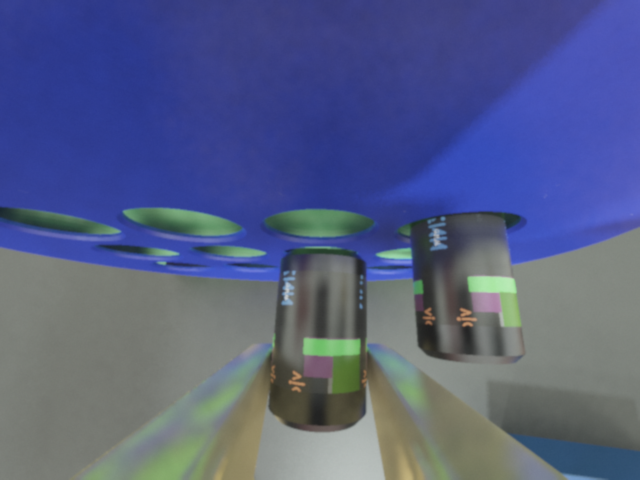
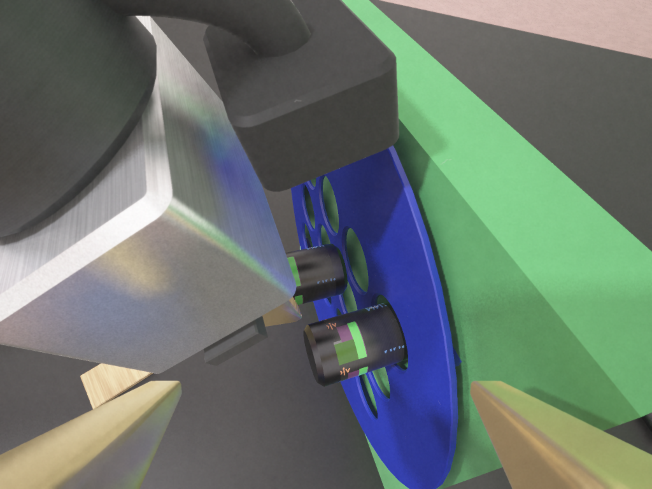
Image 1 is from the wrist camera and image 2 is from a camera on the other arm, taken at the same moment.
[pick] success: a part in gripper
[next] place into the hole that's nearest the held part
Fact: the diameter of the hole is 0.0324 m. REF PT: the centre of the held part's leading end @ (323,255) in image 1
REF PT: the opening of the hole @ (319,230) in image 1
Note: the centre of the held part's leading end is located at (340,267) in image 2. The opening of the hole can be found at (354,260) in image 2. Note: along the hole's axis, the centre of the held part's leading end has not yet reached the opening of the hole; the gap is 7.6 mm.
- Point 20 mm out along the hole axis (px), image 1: (318,299)
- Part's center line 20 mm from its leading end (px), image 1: (320,327)
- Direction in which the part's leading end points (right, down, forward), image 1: [0.05, -0.97, 0.25]
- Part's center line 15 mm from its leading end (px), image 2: (310,274)
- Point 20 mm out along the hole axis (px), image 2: (314,270)
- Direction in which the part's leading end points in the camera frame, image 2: [0.96, -0.20, 0.21]
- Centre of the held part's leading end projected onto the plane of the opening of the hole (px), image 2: (354,264)
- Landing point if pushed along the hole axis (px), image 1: (324,231)

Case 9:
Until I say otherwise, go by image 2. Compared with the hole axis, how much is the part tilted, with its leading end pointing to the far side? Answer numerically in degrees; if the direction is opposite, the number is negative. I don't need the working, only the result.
-1

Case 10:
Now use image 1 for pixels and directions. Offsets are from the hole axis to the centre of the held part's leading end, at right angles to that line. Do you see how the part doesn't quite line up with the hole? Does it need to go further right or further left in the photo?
It needs to go further left.

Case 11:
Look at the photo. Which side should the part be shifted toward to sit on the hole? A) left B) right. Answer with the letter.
A
